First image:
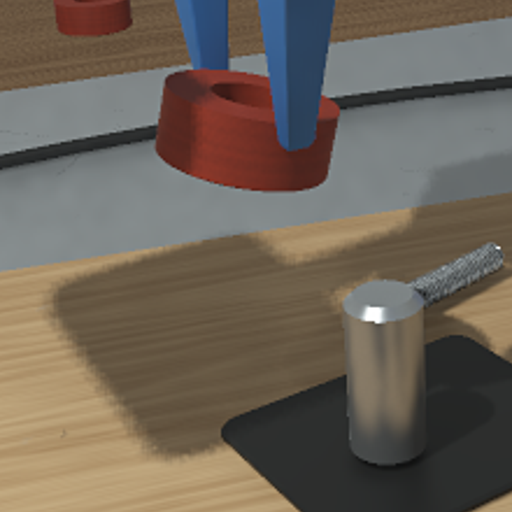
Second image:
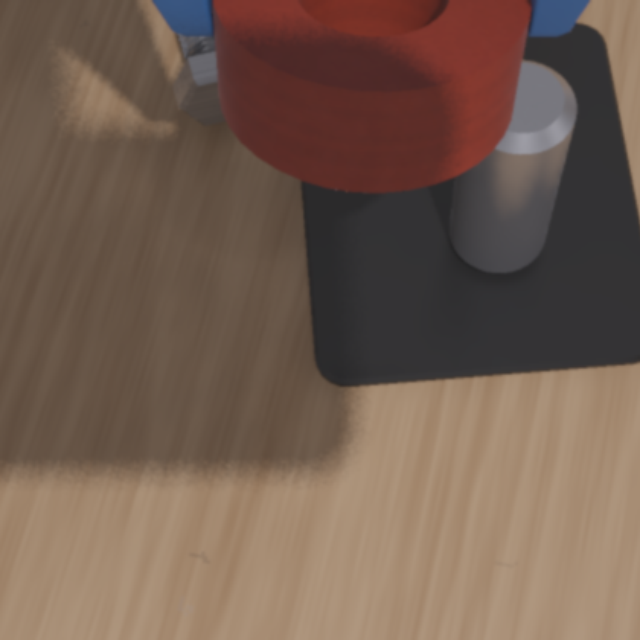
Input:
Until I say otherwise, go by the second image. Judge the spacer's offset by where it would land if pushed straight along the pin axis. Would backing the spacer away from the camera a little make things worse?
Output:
No

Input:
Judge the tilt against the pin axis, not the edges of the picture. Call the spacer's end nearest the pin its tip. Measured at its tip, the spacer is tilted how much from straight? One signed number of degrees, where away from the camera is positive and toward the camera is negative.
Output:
-14°

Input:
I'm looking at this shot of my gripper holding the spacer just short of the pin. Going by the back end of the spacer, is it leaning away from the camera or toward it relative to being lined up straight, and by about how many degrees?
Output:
Away from the camera, 14°

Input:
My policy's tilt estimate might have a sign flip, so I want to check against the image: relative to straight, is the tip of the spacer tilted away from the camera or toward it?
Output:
The tip is tilted toward the camera.

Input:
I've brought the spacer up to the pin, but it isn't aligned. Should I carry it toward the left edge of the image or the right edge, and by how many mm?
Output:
The right edge, 19 mm

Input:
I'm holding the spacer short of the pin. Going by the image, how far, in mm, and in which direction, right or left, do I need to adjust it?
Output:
19 mm, right
